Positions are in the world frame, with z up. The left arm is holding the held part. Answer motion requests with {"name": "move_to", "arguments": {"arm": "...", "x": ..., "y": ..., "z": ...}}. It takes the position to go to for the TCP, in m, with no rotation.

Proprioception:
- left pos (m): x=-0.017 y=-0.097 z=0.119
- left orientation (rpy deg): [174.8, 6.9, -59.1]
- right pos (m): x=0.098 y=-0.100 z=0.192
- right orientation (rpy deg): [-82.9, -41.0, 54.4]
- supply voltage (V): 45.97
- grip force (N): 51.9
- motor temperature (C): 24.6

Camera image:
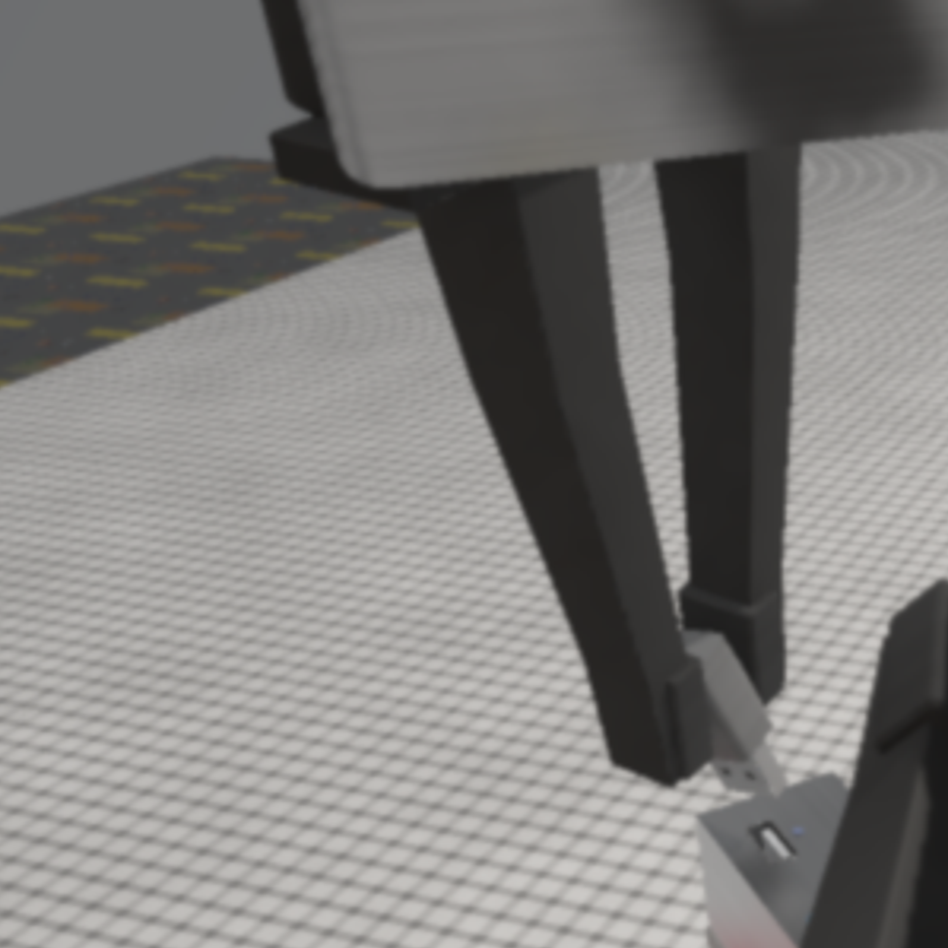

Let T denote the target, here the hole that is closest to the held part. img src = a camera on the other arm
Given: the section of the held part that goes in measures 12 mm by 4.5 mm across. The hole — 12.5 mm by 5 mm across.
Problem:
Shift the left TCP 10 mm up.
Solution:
{"name": "move_to", "arguments": {"arm": "left", "x": -0.017, "y": -0.097, "z": 0.129}}
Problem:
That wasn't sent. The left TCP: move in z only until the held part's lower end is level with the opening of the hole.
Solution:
{"name": "move_to", "arguments": {"arm": "left", "x": -0.017, "y": -0.097, "z": 0.110}}
